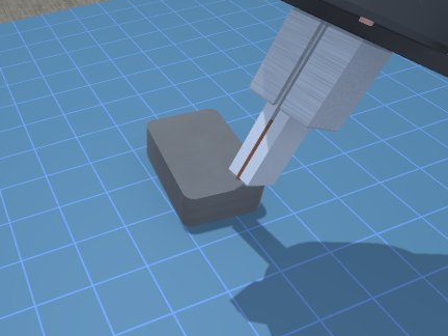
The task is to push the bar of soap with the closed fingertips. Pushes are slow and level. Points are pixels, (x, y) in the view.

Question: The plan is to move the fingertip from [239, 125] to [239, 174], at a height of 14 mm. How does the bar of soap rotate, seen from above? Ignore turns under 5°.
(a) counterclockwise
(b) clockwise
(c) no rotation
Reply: b
